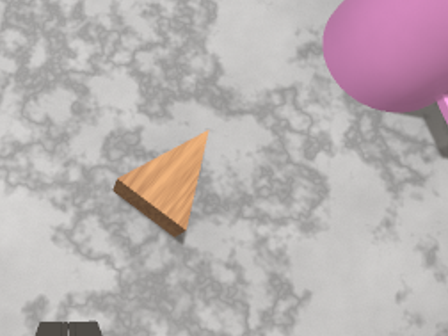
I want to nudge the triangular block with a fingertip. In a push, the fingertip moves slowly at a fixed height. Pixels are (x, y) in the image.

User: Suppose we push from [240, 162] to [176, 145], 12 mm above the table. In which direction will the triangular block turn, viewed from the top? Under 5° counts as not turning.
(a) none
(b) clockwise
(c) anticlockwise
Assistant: c
